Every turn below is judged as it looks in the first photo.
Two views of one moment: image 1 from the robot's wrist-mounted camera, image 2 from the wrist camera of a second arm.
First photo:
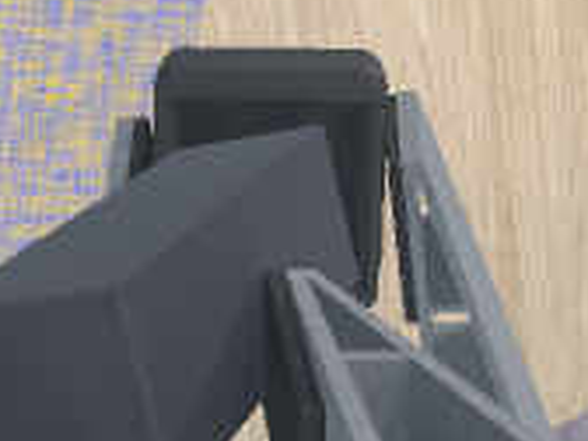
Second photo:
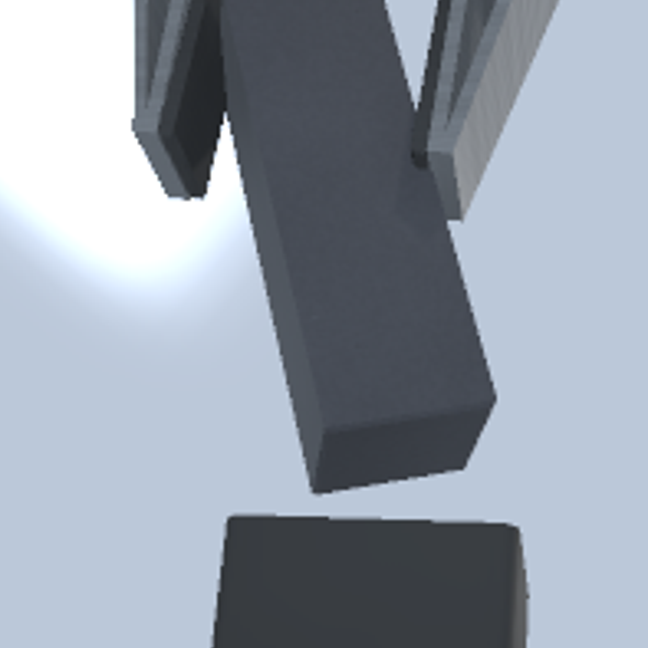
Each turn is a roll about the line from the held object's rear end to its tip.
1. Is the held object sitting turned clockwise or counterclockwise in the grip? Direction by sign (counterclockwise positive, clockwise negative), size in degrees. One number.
15
